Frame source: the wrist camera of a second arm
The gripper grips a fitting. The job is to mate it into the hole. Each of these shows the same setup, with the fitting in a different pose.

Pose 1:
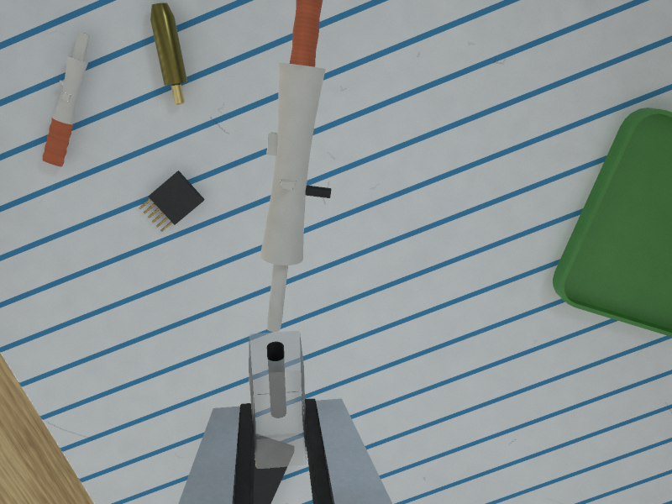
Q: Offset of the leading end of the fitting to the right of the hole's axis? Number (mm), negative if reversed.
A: 0

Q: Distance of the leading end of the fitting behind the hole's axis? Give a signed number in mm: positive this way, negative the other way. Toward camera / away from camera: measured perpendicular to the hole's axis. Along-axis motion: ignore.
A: 0

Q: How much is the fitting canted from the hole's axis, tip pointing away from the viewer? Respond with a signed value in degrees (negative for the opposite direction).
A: -9

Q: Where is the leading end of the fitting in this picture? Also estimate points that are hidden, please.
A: (274, 325)

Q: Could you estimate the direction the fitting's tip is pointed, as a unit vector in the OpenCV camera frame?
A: [-0.13, 0.96, 0.26]

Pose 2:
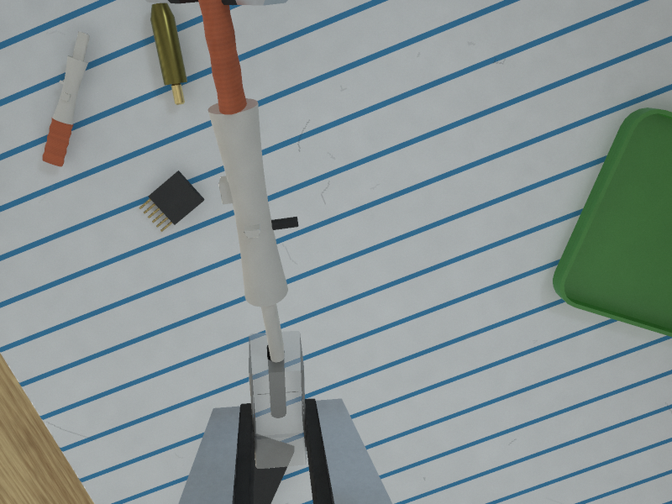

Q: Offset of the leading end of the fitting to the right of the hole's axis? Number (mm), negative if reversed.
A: 0

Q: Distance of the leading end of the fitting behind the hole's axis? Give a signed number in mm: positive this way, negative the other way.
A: -1

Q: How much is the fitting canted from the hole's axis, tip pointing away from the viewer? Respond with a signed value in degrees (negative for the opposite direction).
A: 0

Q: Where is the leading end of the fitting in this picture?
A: (277, 353)

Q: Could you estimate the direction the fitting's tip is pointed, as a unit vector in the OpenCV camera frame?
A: [0.11, 0.89, 0.44]

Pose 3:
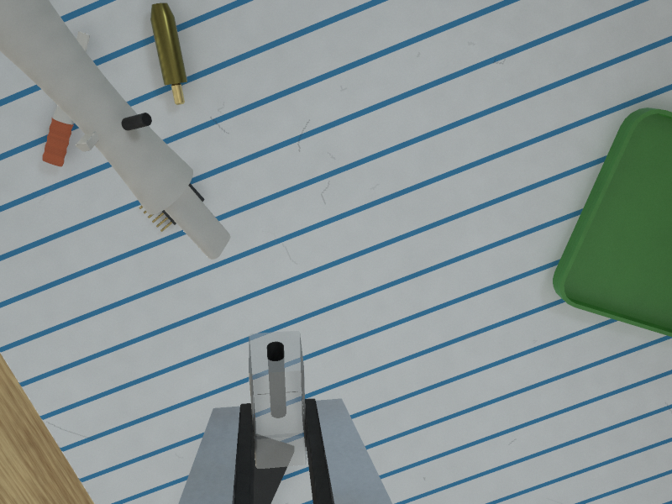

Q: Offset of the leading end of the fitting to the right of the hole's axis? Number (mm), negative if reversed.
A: -9

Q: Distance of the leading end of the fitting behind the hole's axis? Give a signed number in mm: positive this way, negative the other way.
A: -2

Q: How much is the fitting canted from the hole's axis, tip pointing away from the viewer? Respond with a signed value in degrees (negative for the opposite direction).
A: 13

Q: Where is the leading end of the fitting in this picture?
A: (220, 247)

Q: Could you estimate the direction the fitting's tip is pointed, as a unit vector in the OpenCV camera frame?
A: [0.46, 0.65, 0.60]

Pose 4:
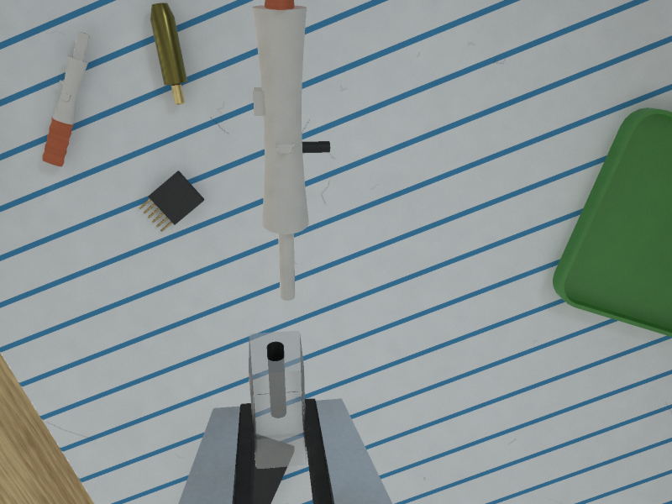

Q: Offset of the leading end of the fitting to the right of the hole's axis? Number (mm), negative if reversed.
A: 3

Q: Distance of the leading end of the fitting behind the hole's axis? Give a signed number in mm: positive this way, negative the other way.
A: -3

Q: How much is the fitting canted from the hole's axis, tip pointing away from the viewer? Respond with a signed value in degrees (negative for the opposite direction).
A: 0

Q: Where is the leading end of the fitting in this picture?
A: (287, 292)

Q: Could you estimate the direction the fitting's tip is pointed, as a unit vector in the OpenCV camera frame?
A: [-0.01, 0.90, 0.43]

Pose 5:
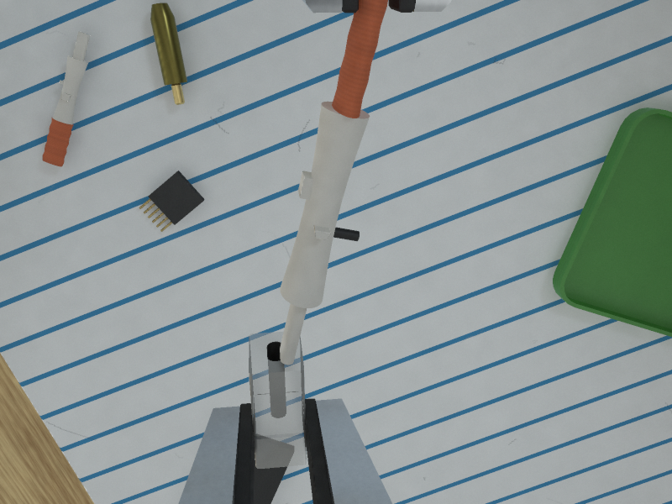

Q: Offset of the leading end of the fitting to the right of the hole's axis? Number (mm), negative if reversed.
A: 2

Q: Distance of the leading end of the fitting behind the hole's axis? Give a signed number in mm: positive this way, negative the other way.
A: -2

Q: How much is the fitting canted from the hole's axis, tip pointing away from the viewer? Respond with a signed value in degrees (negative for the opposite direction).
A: 0

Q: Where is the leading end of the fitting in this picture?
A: (286, 356)

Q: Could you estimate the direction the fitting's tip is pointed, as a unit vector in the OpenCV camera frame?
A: [-0.23, 0.89, 0.39]

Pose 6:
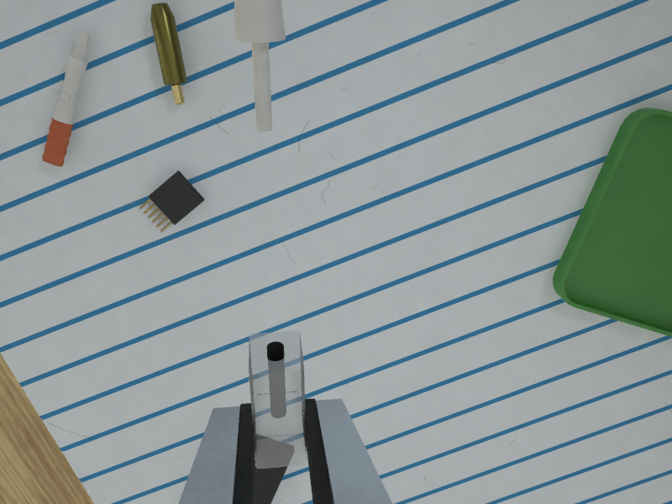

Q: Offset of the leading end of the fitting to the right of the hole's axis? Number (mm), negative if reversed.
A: 0

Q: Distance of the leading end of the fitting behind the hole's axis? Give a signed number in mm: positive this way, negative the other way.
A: 0

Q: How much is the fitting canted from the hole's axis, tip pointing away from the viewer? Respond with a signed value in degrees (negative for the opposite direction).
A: 0

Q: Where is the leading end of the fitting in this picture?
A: (264, 127)

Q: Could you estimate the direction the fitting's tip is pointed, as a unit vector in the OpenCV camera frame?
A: [0.00, 0.90, 0.43]

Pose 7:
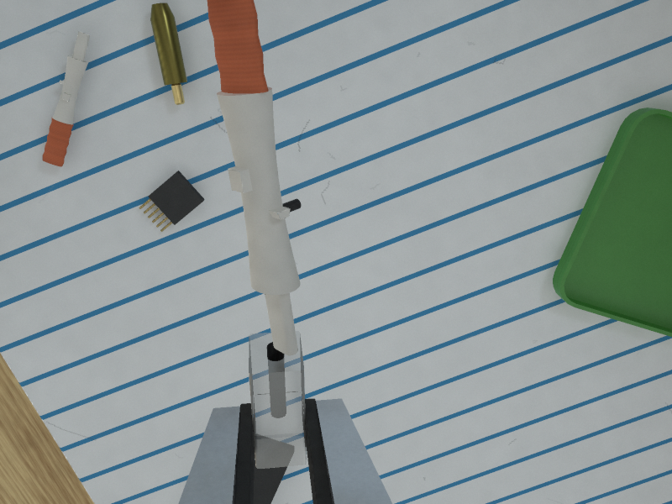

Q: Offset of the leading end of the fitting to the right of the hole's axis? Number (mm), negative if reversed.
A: 2

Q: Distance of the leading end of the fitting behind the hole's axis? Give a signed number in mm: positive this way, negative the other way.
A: -3

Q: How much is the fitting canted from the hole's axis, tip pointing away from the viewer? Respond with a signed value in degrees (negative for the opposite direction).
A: -3

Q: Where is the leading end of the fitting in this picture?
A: (285, 349)

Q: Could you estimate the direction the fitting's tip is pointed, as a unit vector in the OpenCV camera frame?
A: [0.11, 0.92, 0.38]

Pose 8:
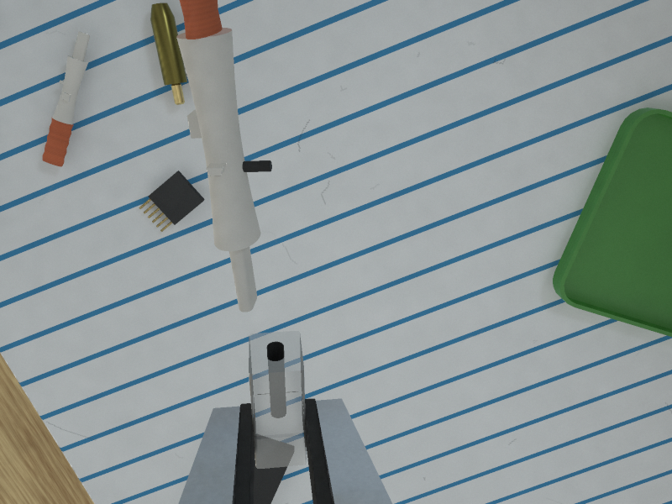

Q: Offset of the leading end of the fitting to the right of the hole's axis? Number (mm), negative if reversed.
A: -5

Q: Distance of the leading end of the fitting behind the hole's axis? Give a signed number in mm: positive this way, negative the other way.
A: 0

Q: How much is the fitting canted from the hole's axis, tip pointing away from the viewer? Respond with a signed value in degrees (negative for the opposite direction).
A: 2

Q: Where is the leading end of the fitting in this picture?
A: (248, 303)

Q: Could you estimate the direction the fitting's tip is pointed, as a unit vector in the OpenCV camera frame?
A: [0.07, 0.88, 0.47]
